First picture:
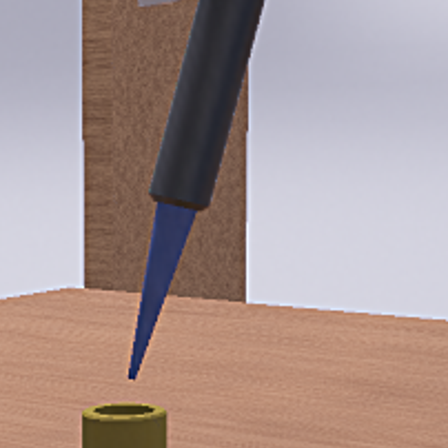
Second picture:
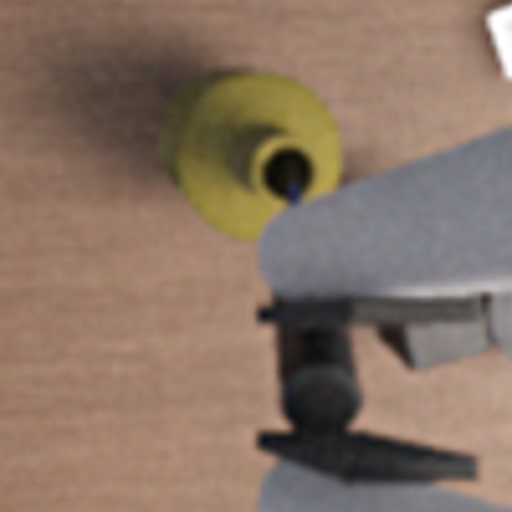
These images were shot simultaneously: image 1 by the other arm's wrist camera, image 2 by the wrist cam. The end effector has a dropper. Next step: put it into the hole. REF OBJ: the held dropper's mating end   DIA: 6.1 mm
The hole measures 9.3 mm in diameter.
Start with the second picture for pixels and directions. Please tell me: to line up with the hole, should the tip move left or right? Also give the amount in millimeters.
0.1 mm right
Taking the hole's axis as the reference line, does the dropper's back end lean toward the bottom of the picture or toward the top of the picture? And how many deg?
14° down
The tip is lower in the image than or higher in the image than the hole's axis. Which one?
lower
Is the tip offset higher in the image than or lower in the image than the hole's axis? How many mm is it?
1.5 mm lower
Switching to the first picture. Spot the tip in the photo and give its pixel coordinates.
(131, 379)
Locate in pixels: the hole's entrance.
(124, 410)
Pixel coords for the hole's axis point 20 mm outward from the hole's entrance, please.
(123, 279)
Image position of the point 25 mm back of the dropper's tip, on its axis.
(174, 217)
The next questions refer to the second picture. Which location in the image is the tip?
(292, 185)
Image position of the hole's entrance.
(288, 173)
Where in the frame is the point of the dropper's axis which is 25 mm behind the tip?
(300, 245)
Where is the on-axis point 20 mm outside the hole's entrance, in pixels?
(310, 186)
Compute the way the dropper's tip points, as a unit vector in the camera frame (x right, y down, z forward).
[-0.02, -0.44, 0.90]
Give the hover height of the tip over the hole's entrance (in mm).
4.6
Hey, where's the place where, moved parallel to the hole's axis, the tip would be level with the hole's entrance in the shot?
(287, 182)
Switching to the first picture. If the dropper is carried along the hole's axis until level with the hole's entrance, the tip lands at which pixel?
(131, 408)
